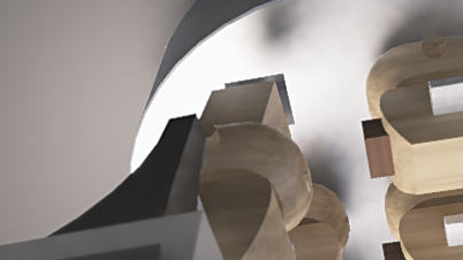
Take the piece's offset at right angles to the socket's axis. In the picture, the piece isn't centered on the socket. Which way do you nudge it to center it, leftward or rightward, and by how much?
Rightward, 2.0 mm
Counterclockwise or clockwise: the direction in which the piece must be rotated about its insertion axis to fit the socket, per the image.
clockwise
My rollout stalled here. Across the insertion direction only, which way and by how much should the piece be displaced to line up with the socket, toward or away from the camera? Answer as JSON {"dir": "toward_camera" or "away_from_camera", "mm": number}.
{"dir": "away_from_camera", "mm": 8.1}
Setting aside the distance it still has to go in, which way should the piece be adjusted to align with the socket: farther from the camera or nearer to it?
Farther
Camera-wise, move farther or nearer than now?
Farther
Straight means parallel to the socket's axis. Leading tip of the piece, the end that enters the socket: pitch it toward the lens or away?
Away
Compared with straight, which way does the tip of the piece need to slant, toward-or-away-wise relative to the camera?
Away from the camera
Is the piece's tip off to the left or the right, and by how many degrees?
The right, 8°
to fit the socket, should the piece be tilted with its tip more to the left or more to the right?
left
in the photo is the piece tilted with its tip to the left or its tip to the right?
right
